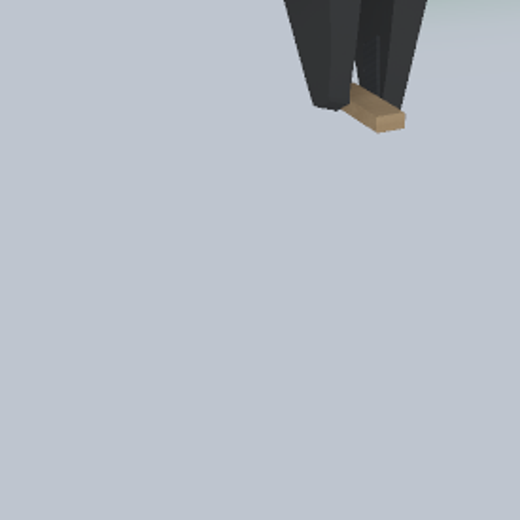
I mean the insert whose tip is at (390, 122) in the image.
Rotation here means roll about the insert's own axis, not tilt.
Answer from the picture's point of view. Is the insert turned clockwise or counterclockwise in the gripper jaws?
Counterclockwise
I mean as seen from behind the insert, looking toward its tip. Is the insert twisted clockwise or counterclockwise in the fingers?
Clockwise
